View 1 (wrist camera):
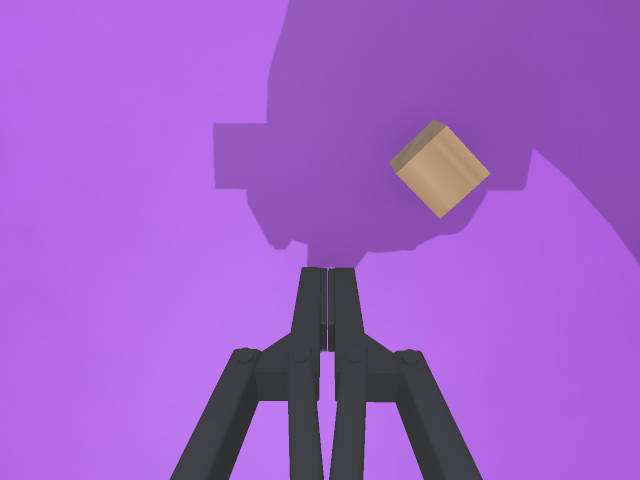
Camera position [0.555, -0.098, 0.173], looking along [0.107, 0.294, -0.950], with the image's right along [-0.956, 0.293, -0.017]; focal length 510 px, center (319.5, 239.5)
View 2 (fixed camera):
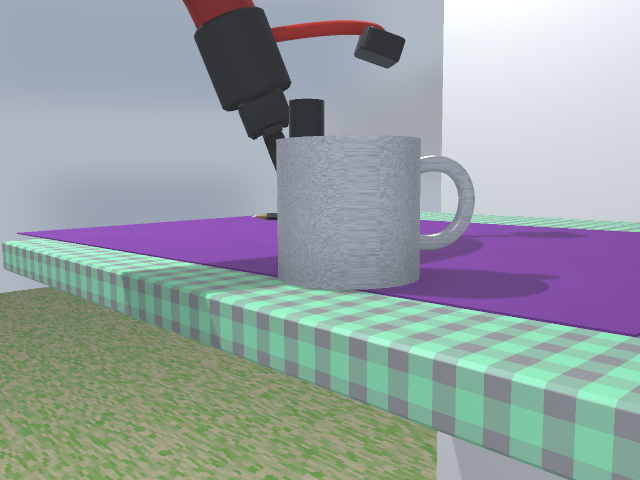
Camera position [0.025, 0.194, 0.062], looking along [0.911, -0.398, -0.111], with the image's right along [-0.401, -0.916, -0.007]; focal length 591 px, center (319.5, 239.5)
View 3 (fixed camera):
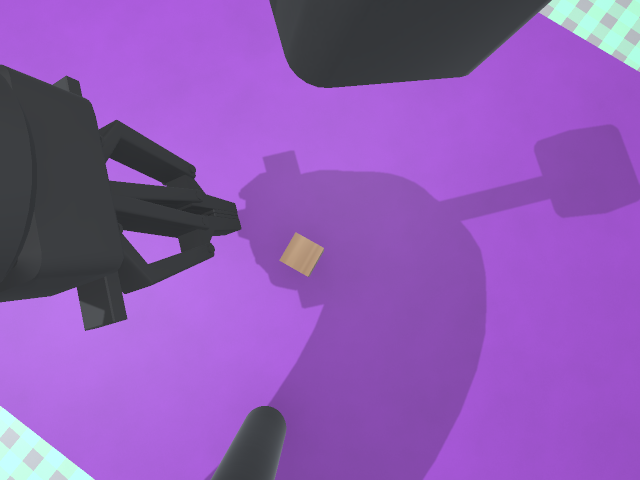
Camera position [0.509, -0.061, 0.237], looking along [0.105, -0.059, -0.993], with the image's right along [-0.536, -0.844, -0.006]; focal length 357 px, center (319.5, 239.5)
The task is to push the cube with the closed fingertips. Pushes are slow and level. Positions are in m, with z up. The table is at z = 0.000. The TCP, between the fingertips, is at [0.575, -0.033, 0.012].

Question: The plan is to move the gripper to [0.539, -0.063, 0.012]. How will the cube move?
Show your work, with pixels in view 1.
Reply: The push goes from [327, 282] to [410, 167].
In view 1, it goes mostly up.
The center of mass is at [436, 167].
The push's line passes left of the center of mass.
Pushing up, left of the center of mass, turns it clockwise.
Answer: It slides, and turns clockwise by about 35° (seen from above).

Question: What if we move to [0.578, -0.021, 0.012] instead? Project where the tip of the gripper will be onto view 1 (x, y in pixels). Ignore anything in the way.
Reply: [330, 313]

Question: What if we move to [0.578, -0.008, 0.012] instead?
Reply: [341, 345]
